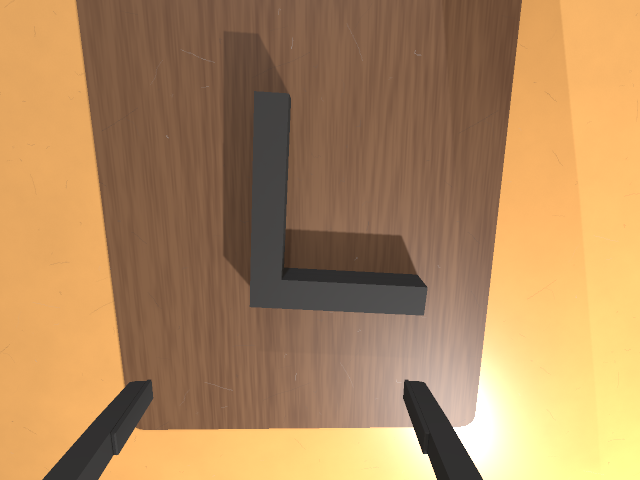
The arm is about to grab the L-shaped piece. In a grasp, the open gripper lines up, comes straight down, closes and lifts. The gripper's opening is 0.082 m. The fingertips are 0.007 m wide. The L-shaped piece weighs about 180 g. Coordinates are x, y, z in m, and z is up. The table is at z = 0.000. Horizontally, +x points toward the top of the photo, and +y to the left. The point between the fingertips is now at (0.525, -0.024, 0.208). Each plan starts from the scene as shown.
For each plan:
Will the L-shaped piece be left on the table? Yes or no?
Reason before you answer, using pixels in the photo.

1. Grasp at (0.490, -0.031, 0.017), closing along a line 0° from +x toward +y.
Open fingertips: (307, 332) and (307, 237)
Their height above the table: 0.017 m
Way in: clear.
The fingers overlap it by 0.014 m from their tips.
Width at the pads: 0.023 m
Once gripped, the pads press on it head-on.
Weight: about 180 g
Center of mass: (305, 241), 0.042 m horizontally from the middle of where it's gripped
The pads can hold that.
Answer: No

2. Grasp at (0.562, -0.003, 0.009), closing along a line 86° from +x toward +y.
Open fingertips: (218, 193) and (323, 200)
Their height above the table: 0.009 m
Way in: clear.
The fingers overlap it by 0.022 m from their tips.
Width at the pads: 0.023 m
Once gripped, the pads press on it head-on.
Weight: about 180 g
Center of mass: (305, 241), 0.043 m horizontally from the middle of where it's gripped
The pads can hold that.
Answer: No

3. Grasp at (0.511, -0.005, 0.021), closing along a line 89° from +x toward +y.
Open fingertips: (222, 262) and (326, 263)
Their height above the table: 0.021 m
Way in: clear.
The fingers overlap it by 0.010 m from their tips.
Width at the pads: 0.023 m
Once gripped, the pads press on it head-on.
Weight: about 180 g
Center of mass: (305, 241), 0.034 m horizontally from the middle of where it's gripped
The pads can hold that.
Answer: No

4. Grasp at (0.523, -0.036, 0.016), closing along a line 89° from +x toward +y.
Open fingertips: (261, 246) and (364, 247)
Their height above the table: 0.016 m
Way in: a finger hits the L-shaped piece at (258, 255).
Answer: Yes

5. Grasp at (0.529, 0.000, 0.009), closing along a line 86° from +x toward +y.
Open fingertips: (217, 234) and (319, 240)
Their height above the table: 0.009 m
Way in: clear.
The fingers overlap it by 0.022 m from their tips.
Width at the pads: 0.023 m
Once gripped, the pads press on it head-on.
Weight: about 180 g
Center of mass: (305, 241), 0.029 m horizontally from the middle of where it's gripped
The pads can hold that.
Answer: No
